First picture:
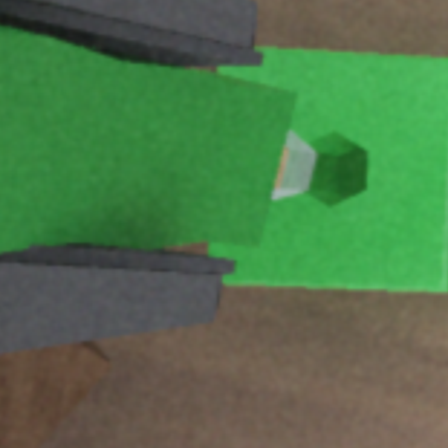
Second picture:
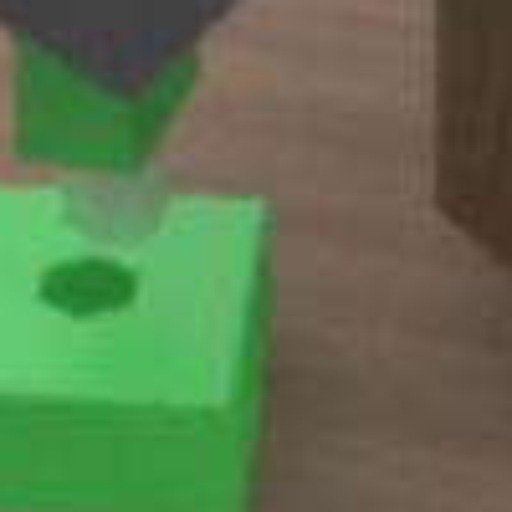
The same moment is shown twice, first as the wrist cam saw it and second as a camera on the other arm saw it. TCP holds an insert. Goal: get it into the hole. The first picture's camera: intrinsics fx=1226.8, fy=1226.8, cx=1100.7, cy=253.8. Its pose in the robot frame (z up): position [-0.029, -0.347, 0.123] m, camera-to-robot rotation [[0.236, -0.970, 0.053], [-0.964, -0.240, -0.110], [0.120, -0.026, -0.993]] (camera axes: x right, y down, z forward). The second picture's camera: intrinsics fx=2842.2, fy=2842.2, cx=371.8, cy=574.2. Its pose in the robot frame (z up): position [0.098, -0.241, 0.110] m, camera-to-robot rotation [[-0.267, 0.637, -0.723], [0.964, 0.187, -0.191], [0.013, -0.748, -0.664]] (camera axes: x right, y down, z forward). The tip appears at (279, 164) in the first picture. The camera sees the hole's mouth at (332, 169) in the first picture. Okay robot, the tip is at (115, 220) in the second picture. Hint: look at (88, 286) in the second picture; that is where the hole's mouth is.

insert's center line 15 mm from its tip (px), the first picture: (164, 151)
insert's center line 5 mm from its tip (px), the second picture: (111, 146)
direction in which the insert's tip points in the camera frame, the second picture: [-0.01, 0.77, 0.63]
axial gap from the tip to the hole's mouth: 4.8 mm
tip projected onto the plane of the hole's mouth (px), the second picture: (119, 286)
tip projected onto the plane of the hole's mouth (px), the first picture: (309, 169)
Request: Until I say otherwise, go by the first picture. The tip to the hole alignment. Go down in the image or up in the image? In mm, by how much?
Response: 0.4 mm up
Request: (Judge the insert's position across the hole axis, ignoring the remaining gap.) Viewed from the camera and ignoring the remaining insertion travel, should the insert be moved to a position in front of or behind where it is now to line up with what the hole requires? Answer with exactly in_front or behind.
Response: in_front
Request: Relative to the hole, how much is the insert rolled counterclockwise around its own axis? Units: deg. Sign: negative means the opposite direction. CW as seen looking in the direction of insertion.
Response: -11
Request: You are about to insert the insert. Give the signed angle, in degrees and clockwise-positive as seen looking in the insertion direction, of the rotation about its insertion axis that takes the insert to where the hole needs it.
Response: -11°
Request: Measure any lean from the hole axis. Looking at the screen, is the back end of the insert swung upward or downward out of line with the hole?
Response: downward
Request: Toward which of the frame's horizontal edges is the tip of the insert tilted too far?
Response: Toward the top edge
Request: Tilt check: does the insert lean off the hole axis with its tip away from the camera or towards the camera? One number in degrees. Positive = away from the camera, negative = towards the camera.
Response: 1
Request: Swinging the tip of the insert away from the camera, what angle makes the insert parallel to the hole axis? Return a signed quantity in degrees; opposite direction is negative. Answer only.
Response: -1
